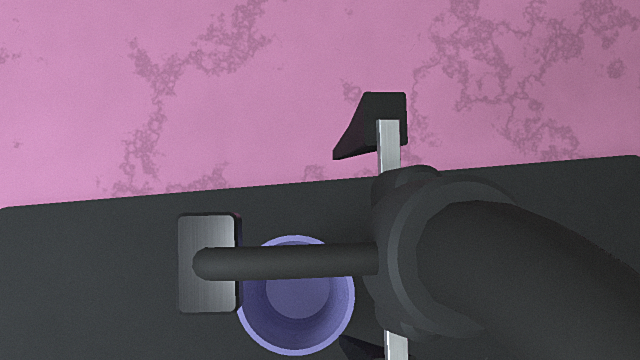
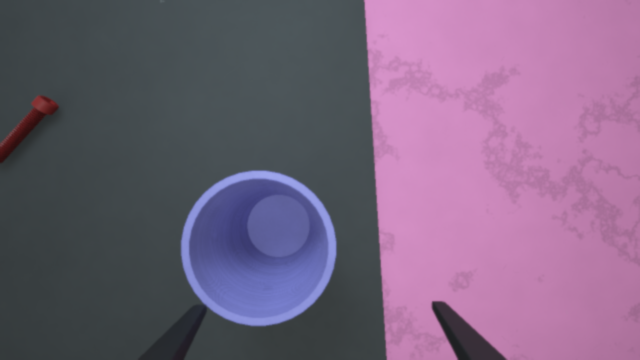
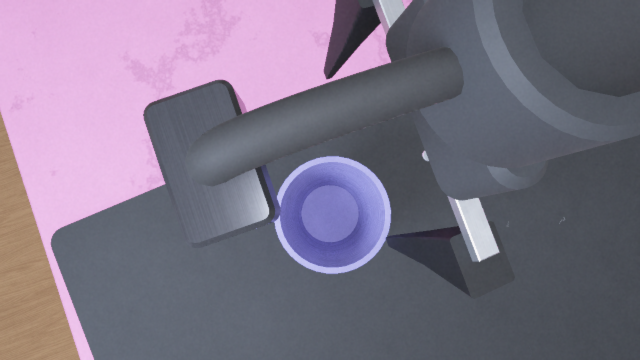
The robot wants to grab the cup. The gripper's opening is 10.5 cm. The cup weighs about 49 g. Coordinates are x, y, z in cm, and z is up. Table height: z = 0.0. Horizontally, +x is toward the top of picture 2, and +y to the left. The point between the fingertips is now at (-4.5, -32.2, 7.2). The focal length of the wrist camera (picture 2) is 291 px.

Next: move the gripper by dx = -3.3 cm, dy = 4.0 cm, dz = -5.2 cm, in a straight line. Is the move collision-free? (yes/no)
yes

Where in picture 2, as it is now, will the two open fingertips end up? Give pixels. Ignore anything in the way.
(175, 324) and (338, 321)

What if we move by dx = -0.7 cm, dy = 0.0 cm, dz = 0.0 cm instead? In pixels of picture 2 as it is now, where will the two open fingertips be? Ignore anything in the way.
(207, 322) and (432, 319)

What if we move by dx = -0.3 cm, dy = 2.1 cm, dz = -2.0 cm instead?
(181, 297) and (377, 295)
